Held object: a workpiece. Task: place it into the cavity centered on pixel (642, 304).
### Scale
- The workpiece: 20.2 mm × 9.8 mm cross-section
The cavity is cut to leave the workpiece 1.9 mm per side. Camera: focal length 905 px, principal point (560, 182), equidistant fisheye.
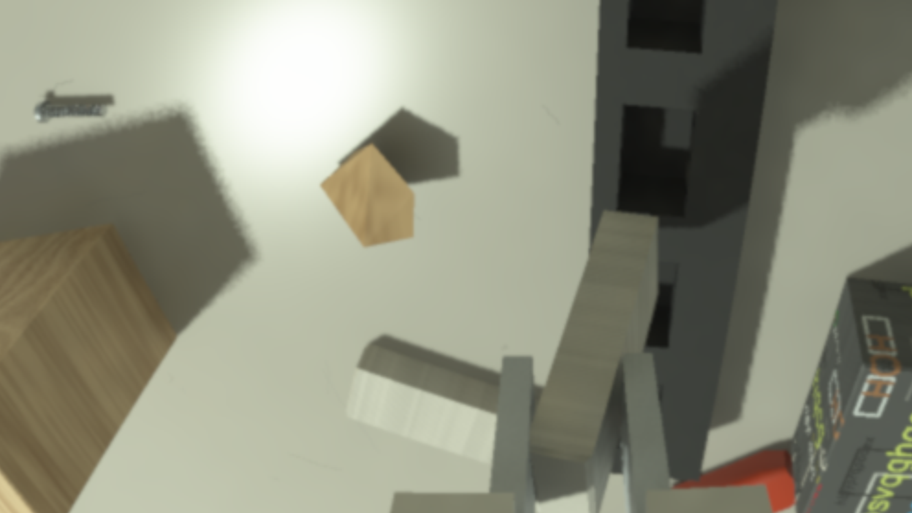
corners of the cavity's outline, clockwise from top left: (613, 257), (679, 262), (668, 348), (607, 343)
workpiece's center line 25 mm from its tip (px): (601, 355)
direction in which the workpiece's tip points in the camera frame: [0.26, -0.64, 0.72]
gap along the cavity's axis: 13.8 mm
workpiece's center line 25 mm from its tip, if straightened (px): (622, 342)
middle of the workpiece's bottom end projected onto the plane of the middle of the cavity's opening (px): (636, 209)

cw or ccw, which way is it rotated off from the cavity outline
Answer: ccw

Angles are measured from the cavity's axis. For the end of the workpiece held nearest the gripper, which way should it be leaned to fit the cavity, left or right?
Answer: right

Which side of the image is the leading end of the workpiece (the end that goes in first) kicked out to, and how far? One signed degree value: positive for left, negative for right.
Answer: -7.2°

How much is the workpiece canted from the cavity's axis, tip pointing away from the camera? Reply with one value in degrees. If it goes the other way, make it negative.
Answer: -9.0

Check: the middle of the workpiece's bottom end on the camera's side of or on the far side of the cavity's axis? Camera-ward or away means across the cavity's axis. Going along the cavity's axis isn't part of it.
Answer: camera's side

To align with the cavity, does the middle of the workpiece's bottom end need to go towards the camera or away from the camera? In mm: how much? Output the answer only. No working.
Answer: 24.2 mm away

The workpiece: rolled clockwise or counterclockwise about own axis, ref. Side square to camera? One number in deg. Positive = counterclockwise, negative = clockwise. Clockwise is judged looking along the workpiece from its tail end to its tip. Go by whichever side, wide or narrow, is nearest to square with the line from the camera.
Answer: 11.8
